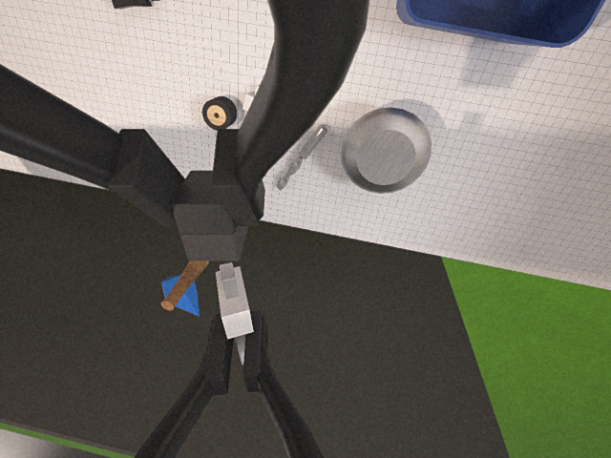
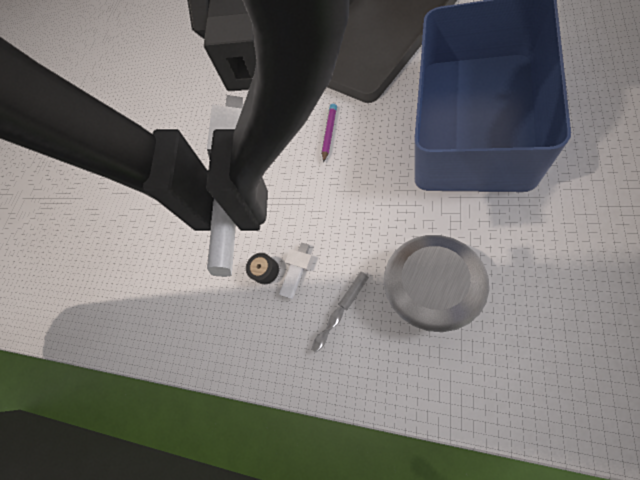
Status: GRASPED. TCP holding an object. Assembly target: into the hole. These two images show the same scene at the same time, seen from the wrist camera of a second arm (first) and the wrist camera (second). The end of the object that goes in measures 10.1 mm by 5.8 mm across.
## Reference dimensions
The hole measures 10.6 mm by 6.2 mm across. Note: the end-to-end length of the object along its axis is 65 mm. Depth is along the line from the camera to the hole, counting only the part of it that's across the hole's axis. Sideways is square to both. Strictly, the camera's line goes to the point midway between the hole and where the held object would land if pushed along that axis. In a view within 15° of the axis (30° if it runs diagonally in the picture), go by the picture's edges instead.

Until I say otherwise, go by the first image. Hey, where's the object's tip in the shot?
x=227, y=271

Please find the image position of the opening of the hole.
x=220, y=241

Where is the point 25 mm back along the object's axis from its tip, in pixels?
x=235, y=307

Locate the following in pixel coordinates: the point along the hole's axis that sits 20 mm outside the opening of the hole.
x=228, y=275

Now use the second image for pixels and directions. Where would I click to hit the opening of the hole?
x=239, y=68

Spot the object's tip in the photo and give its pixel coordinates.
x=235, y=104

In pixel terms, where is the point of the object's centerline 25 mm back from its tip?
x=230, y=163

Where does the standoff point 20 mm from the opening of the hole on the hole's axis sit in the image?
x=235, y=111

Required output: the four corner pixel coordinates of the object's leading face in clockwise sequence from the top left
x=227, y=94, x=242, y=97, x=243, y=114, x=228, y=112

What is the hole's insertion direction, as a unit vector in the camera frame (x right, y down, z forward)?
[0.01, -0.96, 0.29]

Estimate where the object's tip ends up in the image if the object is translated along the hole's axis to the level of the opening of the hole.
x=238, y=68

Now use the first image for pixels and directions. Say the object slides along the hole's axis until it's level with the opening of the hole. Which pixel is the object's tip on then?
x=220, y=241

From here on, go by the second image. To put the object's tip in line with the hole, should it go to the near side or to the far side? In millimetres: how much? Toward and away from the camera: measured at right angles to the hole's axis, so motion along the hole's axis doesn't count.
0 mm

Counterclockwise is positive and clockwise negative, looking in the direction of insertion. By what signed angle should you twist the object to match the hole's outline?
+18.2°

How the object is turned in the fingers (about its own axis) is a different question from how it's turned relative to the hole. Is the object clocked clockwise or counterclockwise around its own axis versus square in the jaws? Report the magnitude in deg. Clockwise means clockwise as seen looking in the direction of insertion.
clockwise, 13.1 degrees

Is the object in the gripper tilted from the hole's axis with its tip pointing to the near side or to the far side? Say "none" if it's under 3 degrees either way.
none

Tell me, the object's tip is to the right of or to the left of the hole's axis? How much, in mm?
0 mm

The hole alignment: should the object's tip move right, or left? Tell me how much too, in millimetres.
0 mm
